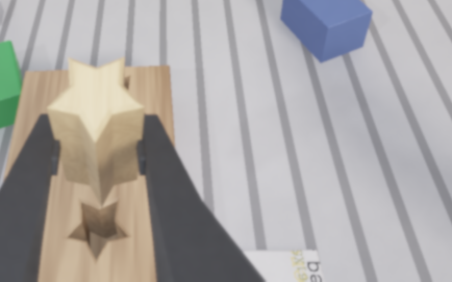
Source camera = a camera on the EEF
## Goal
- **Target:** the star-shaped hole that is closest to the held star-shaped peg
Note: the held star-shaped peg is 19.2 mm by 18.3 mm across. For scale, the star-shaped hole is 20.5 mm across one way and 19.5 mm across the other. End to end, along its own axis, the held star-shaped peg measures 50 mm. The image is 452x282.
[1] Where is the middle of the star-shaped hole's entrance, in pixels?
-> (97, 225)
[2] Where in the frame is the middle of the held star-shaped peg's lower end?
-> (102, 169)
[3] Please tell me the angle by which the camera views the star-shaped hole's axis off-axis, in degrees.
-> 26 deg
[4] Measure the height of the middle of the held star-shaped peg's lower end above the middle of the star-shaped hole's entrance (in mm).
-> 43.3 mm
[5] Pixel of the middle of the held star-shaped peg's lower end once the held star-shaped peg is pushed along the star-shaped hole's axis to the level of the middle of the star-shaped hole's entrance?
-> (117, 240)
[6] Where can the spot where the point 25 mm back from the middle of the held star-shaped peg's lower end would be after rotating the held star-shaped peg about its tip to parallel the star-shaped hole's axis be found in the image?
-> (90, 115)
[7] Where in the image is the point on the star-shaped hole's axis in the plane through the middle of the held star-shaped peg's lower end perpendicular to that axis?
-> (78, 153)
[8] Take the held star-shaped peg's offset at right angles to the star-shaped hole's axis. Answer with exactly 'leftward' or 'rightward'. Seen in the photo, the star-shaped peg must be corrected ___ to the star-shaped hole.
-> leftward
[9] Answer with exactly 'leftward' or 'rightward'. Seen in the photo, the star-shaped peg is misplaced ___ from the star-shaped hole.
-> rightward
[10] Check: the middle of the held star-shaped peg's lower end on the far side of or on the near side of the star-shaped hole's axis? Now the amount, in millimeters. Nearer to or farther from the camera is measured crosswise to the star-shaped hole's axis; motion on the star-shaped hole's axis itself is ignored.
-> Near side, 6.7 mm
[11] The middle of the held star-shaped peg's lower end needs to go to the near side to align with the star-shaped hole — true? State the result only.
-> No
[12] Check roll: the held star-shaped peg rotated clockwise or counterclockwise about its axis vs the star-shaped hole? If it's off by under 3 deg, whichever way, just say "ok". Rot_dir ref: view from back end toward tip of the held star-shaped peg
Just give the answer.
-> ok
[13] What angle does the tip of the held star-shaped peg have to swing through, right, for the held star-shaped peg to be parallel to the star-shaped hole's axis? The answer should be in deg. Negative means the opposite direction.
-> 2
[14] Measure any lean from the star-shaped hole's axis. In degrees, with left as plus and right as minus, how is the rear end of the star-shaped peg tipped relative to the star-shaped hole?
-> -2°
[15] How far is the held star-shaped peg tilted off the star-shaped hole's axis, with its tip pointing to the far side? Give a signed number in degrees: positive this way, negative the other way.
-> 14
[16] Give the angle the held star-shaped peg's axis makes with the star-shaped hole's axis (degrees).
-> 14 deg
